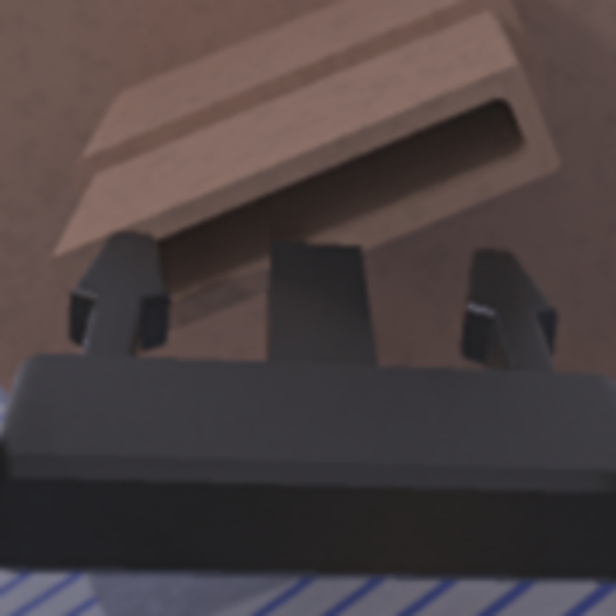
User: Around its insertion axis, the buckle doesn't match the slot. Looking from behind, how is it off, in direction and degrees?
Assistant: Clockwise by 28°

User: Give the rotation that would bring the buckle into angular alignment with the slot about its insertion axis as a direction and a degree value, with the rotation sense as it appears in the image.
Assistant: anticlockwise 28 deg

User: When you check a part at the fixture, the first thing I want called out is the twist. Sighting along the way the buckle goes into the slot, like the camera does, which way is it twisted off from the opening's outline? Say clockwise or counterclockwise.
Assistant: clockwise

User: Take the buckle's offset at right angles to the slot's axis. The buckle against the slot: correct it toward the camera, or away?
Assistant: toward the camera

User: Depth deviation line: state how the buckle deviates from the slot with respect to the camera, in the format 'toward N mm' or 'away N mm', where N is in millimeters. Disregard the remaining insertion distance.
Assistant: away 4.4 mm

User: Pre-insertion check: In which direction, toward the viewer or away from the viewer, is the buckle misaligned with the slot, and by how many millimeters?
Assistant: Away from the viewer, 4.4 mm

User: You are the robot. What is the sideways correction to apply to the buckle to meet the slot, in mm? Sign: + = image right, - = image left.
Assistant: -0.8 mm

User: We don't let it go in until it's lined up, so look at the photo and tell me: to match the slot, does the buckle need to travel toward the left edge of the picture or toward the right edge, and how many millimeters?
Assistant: Toward the left edge, 0.8 mm

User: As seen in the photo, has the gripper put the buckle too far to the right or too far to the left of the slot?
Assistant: It has put it too far to the right.

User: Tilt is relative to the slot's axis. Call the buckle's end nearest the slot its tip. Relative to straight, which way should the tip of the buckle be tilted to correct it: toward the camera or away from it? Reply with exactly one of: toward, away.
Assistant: away

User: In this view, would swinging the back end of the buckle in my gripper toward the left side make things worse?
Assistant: No

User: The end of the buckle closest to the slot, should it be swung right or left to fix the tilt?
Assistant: It should be swung right.

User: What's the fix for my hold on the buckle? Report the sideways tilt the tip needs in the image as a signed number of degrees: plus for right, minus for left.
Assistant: 3°

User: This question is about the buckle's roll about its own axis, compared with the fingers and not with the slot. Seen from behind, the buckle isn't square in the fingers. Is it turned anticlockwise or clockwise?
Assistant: clockwise

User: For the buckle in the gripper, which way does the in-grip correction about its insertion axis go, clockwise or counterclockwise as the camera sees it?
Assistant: counterclockwise
